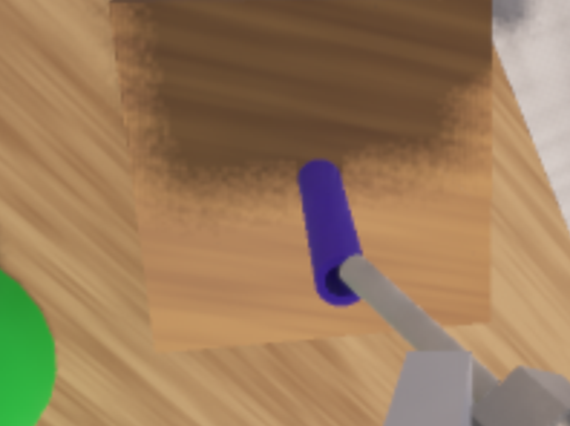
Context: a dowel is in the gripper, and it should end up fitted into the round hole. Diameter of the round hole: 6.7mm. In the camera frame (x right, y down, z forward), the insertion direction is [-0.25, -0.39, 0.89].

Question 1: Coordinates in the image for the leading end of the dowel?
[354, 268]

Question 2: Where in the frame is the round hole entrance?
[342, 281]

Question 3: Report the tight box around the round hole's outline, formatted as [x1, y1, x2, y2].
[324, 266, 359, 297]

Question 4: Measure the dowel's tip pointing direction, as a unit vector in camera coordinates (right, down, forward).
[-0.60, -0.46, 0.65]

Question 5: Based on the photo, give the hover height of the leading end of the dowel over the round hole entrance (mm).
1

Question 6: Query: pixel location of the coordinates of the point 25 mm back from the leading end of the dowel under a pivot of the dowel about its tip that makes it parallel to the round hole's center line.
[368, 323]

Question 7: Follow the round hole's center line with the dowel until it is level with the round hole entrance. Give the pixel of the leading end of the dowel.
[353, 266]

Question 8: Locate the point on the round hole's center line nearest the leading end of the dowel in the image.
[342, 284]

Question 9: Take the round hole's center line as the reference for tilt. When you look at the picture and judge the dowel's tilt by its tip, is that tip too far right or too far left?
The tip is too far left.

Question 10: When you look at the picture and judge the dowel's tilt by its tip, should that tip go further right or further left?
The tip should go further right.

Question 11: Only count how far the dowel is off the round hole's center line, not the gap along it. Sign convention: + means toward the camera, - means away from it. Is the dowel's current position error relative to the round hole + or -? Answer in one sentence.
The error is +.

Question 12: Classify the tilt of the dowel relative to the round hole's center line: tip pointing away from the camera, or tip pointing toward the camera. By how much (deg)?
14° toward

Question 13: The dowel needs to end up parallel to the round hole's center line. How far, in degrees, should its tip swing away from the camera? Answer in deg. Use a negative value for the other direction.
14
